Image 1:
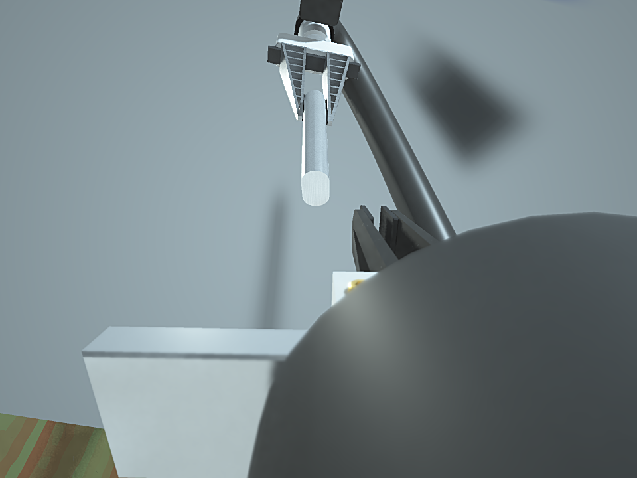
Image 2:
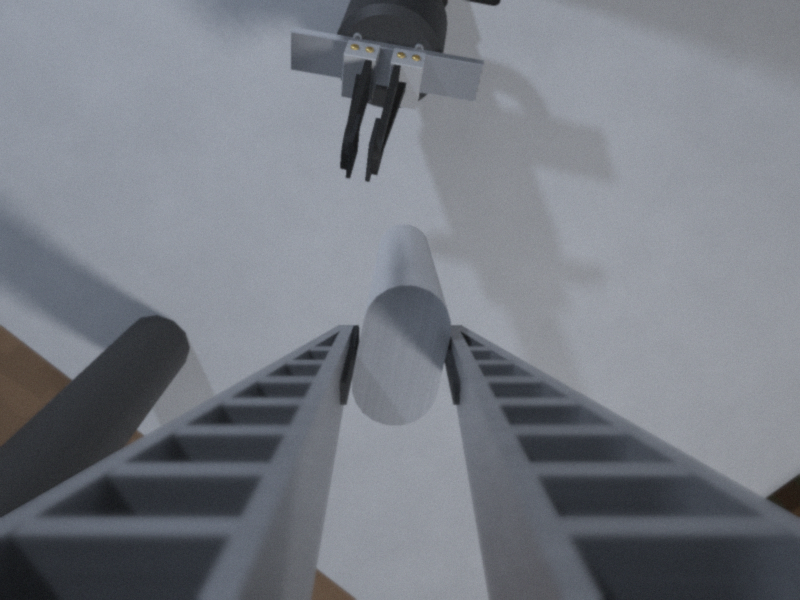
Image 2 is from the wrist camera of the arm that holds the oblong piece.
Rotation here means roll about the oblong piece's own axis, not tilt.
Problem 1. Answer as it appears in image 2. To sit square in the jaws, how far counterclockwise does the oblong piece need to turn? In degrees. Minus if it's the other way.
+11
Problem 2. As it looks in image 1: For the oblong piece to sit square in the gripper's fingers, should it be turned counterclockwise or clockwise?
Clockwise
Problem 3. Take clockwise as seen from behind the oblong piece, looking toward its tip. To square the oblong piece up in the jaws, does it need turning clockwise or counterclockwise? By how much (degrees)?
11° counterclockwise
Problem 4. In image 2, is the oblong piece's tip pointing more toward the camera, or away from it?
Away
